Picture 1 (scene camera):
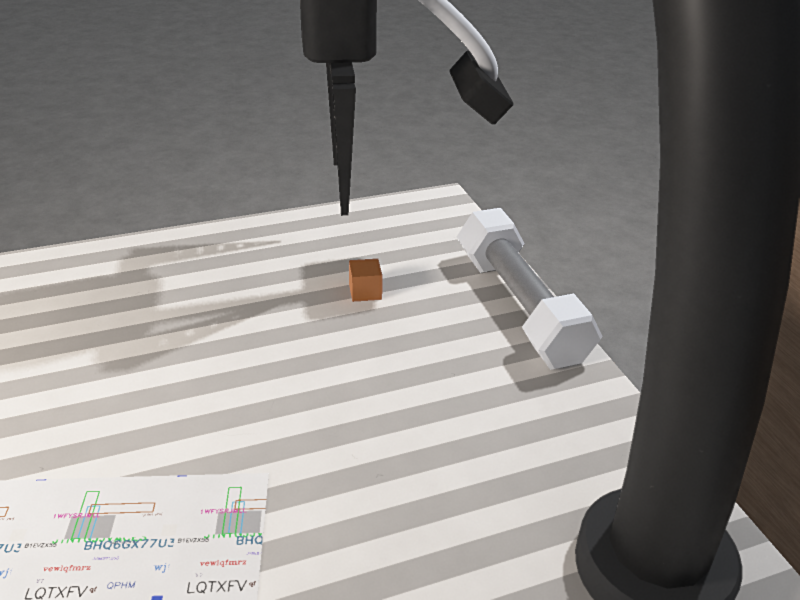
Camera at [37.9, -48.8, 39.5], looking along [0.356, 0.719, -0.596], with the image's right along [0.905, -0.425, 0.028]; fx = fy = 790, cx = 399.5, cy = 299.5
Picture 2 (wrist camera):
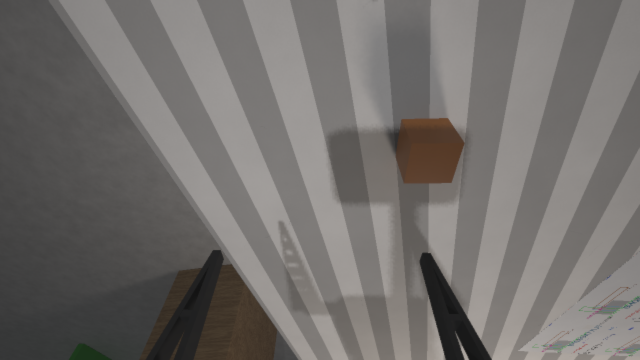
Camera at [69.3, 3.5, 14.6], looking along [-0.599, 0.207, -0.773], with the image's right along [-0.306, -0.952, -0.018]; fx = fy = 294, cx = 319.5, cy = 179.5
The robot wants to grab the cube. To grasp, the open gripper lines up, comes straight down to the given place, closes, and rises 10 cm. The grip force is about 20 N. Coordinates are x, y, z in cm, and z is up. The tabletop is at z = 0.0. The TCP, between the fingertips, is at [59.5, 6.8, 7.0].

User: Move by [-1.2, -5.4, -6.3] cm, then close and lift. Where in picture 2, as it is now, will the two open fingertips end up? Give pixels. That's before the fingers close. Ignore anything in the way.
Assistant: [345, 160] and [491, 161]

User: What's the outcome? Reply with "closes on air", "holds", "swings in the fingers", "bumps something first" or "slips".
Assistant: holds

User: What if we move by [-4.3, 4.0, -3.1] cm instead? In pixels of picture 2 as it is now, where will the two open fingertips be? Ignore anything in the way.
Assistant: [214, 265] and [349, 267]

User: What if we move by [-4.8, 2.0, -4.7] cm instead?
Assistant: [252, 244] and [380, 245]
